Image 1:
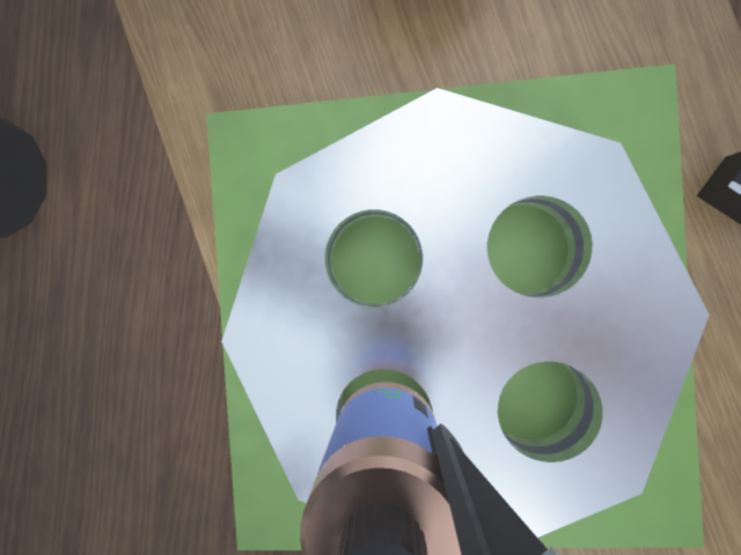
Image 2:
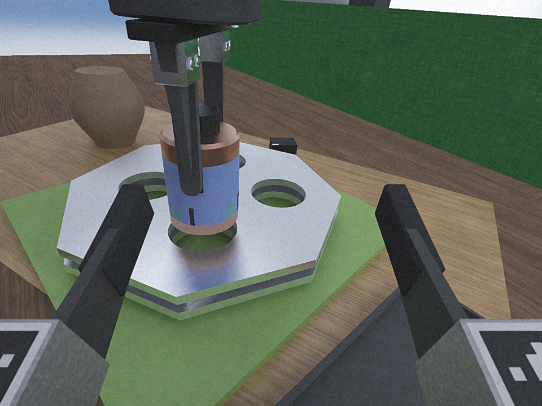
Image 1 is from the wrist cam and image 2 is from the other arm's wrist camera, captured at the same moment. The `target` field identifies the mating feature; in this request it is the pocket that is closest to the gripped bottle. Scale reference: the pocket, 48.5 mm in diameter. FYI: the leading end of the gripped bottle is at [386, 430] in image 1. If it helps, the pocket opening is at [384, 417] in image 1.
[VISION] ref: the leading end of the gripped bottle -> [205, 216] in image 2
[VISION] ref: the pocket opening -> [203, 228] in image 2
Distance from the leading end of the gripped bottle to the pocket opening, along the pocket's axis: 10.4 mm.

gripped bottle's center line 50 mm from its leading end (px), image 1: [384, 511]
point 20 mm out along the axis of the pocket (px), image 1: [382, 439]
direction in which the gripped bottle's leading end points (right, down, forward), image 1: [0.07, -0.01, 1.00]
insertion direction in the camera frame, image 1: [0.07, -0.01, 1.00]
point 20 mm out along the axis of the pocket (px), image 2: [201, 205]
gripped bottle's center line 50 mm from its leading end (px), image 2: [201, 149]
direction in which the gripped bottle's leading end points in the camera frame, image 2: [-0.07, 0.83, 0.55]
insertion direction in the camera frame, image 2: [-0.07, 0.83, 0.55]
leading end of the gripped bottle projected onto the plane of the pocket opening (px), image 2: [205, 228]
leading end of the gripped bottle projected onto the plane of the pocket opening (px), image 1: [387, 419]
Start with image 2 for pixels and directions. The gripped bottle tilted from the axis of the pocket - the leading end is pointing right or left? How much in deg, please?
0 degrees
